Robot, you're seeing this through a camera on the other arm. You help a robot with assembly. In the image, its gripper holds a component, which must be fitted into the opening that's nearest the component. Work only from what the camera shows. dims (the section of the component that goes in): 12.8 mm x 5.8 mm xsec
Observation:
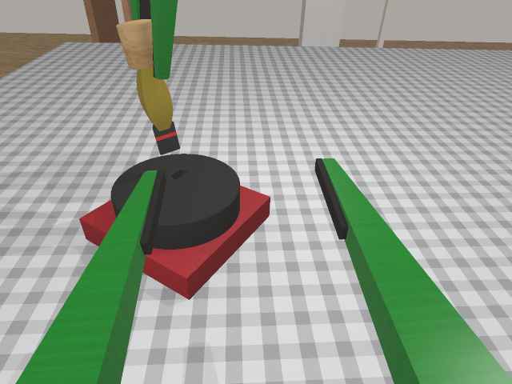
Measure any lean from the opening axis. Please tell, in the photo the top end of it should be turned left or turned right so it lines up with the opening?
right
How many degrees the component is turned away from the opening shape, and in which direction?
28° clockwise
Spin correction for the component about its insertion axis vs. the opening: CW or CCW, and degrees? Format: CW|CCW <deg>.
CCW 28
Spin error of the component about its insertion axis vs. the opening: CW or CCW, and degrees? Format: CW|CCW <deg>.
CW 28
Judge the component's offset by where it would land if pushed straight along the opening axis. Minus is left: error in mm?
-4.3 mm
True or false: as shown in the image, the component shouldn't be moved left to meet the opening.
True
